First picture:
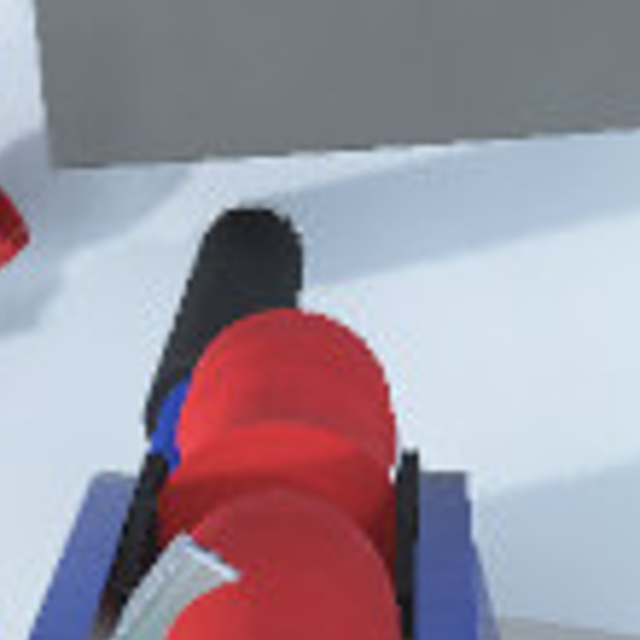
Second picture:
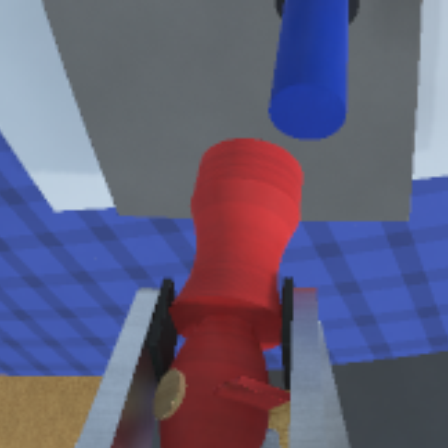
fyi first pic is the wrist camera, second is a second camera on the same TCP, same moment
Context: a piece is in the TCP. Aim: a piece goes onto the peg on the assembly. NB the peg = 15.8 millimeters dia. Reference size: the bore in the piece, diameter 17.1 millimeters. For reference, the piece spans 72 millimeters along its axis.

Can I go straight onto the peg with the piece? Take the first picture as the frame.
No. Tilt the piece's back end 2° to the far side, pivoting on its leading end. Move the piece 8.9 mm left and 20.3 mm to the far side. Then guide it straight on.
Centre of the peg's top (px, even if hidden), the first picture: [190, 544]
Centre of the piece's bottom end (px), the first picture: [289, 404]
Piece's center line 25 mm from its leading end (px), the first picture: [284, 487]
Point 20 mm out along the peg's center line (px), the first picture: [174, 627]
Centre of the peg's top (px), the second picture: [307, 113]
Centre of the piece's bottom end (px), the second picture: [251, 172]
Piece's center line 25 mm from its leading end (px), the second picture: [236, 267]
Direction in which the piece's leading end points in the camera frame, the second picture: [0.06, -0.67, 0.74]
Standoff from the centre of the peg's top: 0.6 mm
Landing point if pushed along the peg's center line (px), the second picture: [251, 170]
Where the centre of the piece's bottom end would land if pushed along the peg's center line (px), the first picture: [290, 402]
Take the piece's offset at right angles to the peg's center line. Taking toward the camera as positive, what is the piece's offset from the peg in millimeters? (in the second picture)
-19.6 mm
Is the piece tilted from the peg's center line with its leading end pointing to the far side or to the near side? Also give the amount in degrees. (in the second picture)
2° to the near side
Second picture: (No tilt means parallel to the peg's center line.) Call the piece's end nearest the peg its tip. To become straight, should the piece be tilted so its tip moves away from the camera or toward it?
It should be tilted so its tip moves away from the camera.
